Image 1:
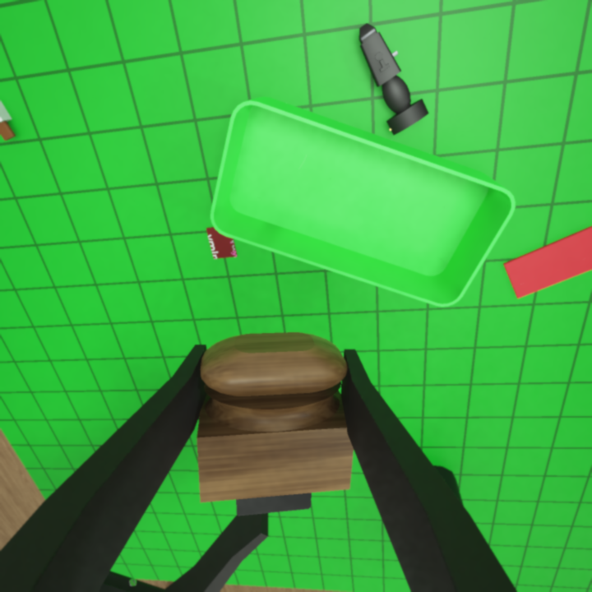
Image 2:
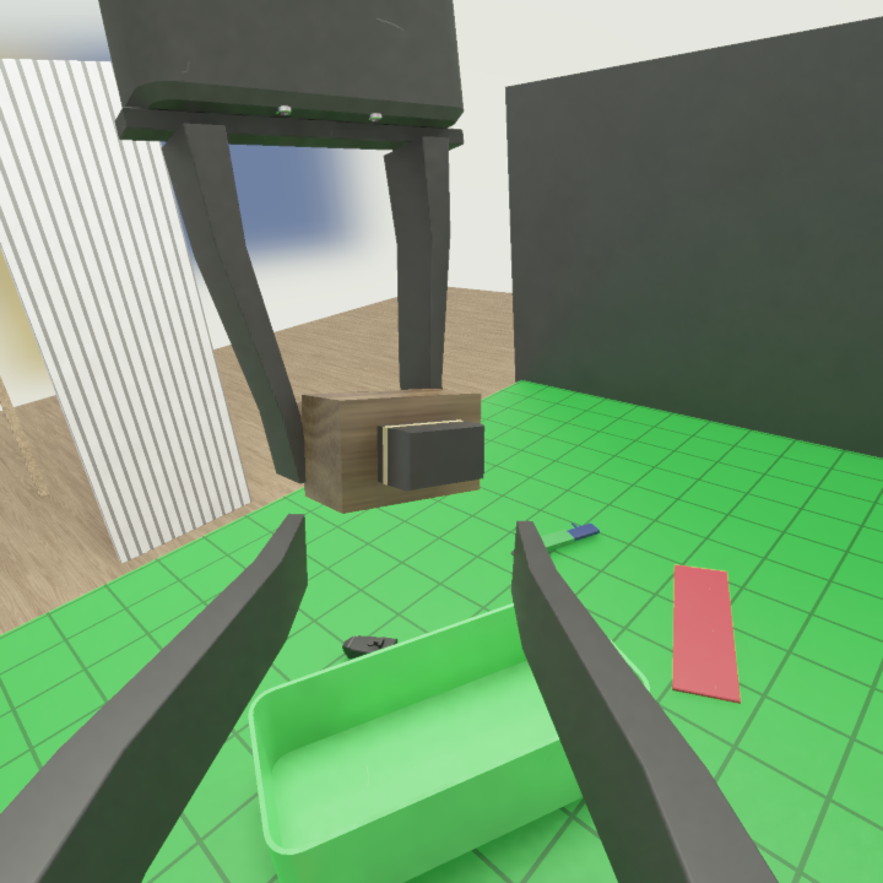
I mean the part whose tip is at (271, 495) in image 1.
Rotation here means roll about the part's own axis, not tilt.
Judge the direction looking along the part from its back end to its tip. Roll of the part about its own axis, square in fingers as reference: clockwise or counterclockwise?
counterclockwise
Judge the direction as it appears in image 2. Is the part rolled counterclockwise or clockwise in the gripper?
clockwise
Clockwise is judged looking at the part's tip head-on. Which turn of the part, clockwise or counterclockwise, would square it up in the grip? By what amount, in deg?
9° counterclockwise
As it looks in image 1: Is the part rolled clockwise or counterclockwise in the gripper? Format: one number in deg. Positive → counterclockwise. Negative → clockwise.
9
